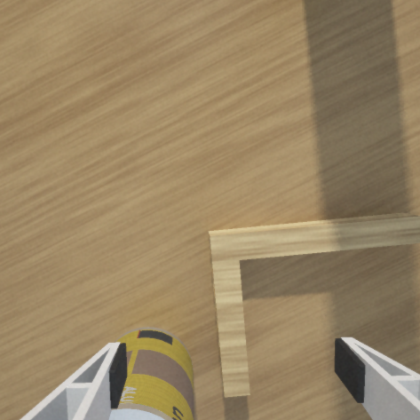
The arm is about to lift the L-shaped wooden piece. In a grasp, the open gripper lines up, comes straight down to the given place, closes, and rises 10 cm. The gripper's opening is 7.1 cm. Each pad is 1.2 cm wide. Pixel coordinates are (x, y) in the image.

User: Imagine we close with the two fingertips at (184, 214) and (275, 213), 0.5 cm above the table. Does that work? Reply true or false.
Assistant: false
